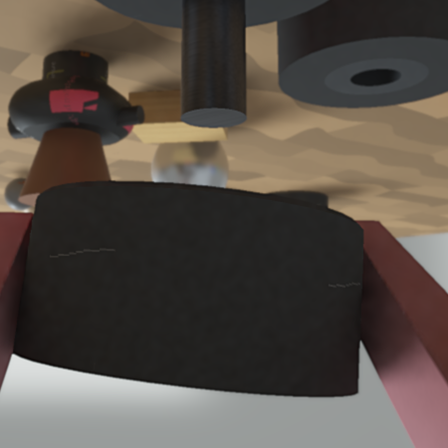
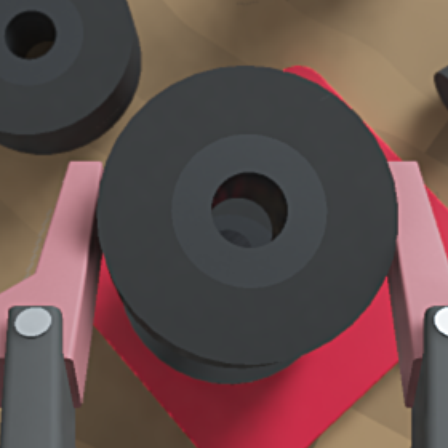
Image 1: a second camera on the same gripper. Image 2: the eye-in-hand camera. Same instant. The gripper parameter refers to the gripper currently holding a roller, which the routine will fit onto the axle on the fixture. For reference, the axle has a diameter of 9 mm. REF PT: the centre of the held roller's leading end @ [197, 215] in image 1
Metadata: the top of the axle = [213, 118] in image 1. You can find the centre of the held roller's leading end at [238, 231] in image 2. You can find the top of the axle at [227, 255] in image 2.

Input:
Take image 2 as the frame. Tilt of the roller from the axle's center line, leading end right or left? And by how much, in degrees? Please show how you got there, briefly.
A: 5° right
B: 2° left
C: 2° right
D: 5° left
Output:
Leading end at [238, 231]
10 mm back along its center line: [243, 221]
If it were straight, that would be at [237, 221]
The difference has a component of 5.8 px right
At about 6.64 px/mm, that's 5.8 / 6.64 = 0.9 mm
Its tail end leans asin(0.9 / 10) = 5° that way, so its leading end points left
Answer: D
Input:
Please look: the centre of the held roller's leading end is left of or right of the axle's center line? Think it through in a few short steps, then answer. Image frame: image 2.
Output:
Leading end at [238, 231], axle at [227, 255]
Gap along the axis ≈ 12.9 mm
Pushed straight on, it lands at [238, 242]
Its miss has a component of 11.4 px right
Scale that way ≈ 5.8 px/mm
Offset = 11.4 / 5.8 = 2.0 mm
Answer: Right
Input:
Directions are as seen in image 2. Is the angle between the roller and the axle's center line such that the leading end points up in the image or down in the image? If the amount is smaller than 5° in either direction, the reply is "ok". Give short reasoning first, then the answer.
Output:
Leading end at [238, 231]
10 mm back along its center line: [243, 221]
If it were straight, that would be at [237, 221]
The difference has a component of 0.6 px up in the image
At about 6.58 px/mm, that's 0.6 / 6.58 = 0.1 mm
Its tail end leans asin(0.1 / 10) = 1° that way, so its leading end points down in the image
Answer: ok
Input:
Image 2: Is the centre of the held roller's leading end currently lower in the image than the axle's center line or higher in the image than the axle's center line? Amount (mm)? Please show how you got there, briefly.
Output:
Leading end at [238, 231], axle at [227, 255]
Gap along the axis ≈ 12.9 mm
Pushed straight on, it lands at [238, 242]
Its miss has a component of 12.8 px up in the image
Scale that way ≈ 5.79 px/mm
Offset = 12.8 / 5.79 = 2.2 mm
Answer: 2.2 mm higher
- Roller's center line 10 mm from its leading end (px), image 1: [190, 290]
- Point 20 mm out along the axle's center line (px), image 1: [213, 267]
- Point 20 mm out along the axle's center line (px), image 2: [225, 239]
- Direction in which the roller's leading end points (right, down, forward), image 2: [-0.09, 0.24, 0.97]
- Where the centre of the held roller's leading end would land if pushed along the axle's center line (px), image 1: [197, 123]
